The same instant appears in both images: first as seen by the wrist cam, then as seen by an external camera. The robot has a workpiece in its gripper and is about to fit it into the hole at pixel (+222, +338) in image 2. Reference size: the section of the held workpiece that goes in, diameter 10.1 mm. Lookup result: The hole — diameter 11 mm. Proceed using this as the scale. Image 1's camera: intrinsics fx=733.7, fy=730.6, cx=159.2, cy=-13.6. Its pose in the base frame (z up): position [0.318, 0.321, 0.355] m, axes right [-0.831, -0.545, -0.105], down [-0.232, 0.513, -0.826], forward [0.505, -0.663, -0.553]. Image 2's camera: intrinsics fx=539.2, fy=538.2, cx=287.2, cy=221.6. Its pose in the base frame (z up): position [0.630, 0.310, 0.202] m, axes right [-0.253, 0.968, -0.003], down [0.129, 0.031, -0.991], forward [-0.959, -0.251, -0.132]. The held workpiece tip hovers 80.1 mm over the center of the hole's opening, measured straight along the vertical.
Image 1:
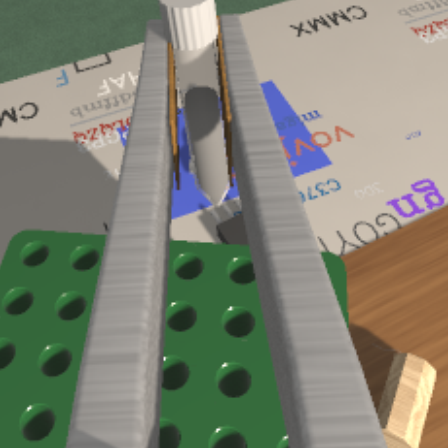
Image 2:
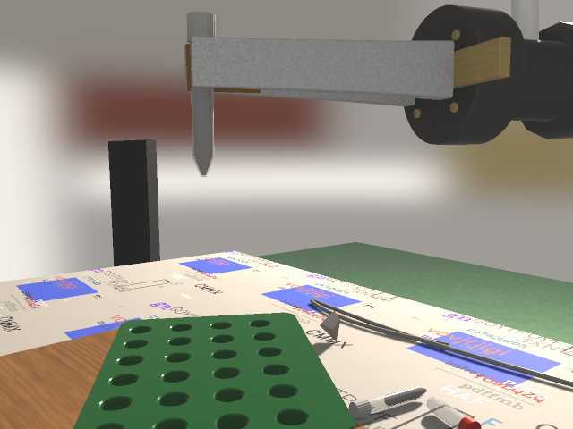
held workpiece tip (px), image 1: (216, 203)
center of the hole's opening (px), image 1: (233, 379)
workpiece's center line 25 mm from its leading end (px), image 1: (207, 140)
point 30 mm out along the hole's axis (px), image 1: (228, 328)
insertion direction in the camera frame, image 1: [0.11, 0.83, 0.55]
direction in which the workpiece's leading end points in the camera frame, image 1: [0.14, 0.82, 0.55]
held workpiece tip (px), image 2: (203, 176)
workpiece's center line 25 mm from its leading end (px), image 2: (202, 122)
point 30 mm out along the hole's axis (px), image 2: (221, 279)
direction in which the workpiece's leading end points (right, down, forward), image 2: [-0.01, 0.99, 0.16]
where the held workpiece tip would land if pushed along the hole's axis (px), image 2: (207, 340)
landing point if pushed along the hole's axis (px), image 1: (231, 358)
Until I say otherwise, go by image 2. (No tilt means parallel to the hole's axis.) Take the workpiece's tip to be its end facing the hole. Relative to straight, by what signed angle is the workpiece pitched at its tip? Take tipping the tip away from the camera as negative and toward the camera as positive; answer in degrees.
-2°
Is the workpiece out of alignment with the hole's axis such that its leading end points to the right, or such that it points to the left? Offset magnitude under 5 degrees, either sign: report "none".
none
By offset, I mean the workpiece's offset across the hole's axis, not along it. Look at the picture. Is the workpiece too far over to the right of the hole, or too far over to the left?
left
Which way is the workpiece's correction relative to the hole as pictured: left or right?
Right
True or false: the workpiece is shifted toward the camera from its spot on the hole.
True
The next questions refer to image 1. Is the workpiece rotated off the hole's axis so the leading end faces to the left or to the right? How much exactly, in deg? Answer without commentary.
2 degrees right
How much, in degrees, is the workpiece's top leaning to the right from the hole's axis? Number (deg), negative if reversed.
-2
